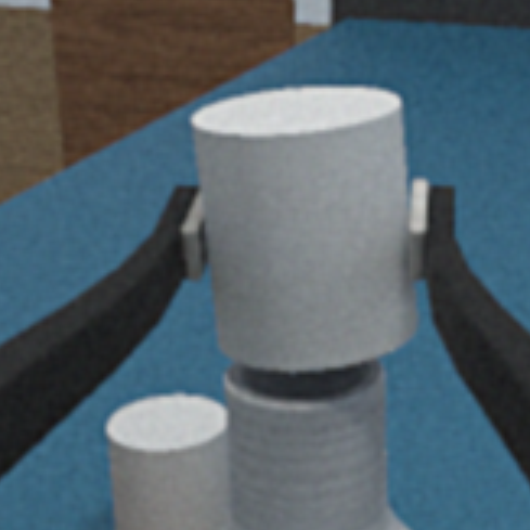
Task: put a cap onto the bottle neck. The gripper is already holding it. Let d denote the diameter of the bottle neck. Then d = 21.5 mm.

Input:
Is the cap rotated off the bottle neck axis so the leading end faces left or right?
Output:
Right
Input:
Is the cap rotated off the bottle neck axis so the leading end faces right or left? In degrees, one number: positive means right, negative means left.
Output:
4
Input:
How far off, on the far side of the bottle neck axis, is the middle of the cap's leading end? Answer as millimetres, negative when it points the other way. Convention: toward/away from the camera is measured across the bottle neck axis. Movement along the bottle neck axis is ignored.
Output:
1
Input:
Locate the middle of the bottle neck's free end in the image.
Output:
(304, 370)
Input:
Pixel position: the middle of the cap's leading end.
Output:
(319, 333)
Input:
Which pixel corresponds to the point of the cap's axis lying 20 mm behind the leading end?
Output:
(304, 190)
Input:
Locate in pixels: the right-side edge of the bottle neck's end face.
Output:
(381, 367)
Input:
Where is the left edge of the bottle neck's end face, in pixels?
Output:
(227, 374)
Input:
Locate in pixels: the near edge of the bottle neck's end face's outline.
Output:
(305, 404)
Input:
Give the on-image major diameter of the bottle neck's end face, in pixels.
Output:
154
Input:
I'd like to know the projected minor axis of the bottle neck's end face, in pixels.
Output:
64
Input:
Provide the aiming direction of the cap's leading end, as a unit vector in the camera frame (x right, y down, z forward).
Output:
[0.07, 0.96, 0.27]
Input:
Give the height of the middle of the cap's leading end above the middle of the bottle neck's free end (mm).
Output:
5
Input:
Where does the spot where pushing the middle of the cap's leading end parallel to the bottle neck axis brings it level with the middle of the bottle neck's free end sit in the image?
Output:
(320, 366)
